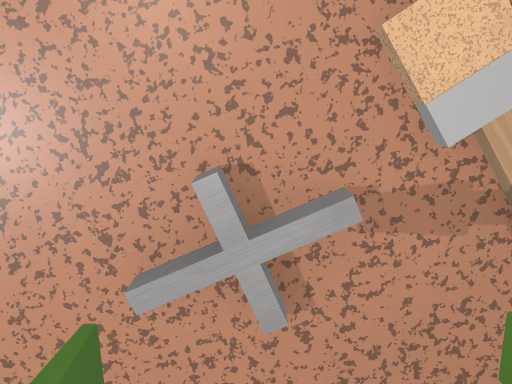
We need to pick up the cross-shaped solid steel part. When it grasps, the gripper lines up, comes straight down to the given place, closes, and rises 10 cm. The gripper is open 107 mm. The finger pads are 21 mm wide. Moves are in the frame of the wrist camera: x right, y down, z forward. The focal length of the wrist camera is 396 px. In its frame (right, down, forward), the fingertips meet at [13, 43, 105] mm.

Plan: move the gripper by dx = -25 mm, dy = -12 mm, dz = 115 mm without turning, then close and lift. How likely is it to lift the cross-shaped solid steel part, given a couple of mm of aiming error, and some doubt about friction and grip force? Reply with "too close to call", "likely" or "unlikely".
likely
